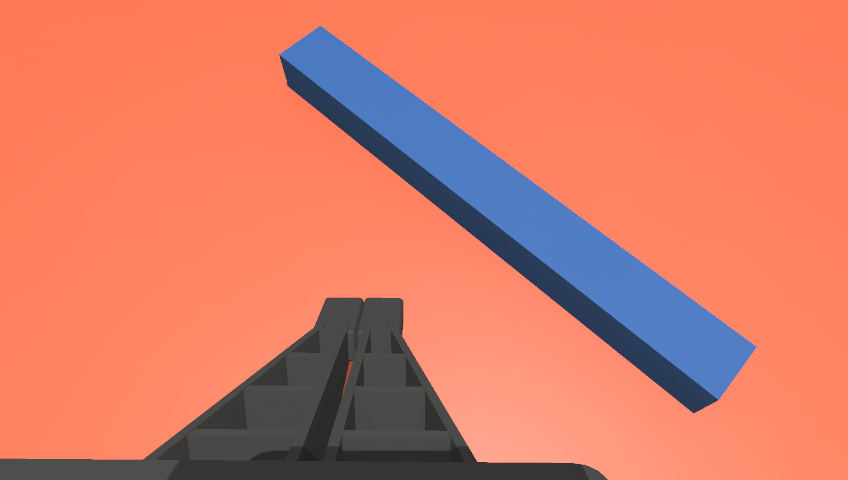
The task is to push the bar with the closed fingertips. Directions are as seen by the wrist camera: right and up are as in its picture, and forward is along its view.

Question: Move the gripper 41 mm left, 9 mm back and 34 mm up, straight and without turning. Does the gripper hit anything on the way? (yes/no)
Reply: no

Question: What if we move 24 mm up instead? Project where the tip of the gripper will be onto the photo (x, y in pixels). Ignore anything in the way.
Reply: [364, 222]

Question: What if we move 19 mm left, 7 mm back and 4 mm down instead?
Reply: [289, 331]

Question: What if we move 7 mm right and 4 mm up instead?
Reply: [392, 294]

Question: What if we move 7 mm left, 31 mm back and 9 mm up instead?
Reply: [320, 286]

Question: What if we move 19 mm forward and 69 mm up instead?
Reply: [370, 70]
